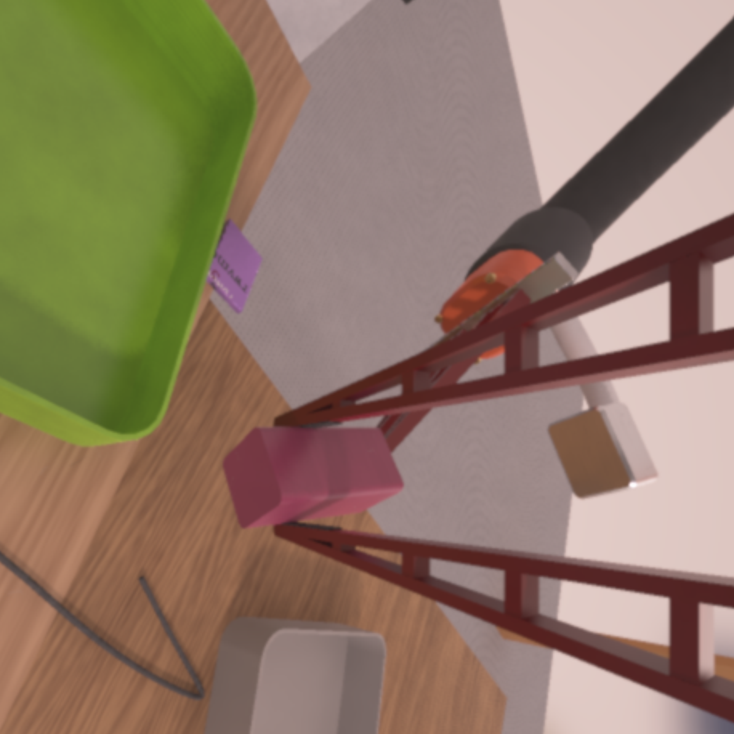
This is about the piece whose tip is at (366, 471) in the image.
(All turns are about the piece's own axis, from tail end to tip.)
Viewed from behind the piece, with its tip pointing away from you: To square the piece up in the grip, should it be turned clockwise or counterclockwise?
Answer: clockwise
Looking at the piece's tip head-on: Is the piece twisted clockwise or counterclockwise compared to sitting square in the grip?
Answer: clockwise
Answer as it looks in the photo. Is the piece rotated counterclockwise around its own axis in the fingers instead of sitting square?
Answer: yes
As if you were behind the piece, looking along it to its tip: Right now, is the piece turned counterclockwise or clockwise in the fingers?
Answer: counterclockwise
